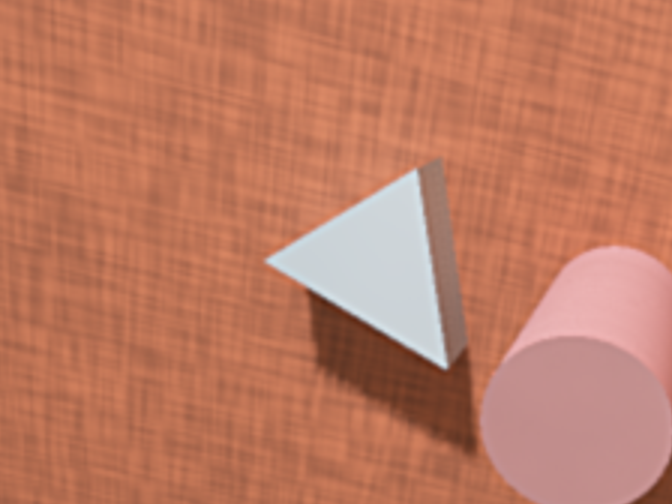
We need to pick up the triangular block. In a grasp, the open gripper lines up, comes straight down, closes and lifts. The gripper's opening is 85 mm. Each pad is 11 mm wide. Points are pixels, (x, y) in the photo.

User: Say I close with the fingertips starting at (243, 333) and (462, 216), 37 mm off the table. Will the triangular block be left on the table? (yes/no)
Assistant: yes
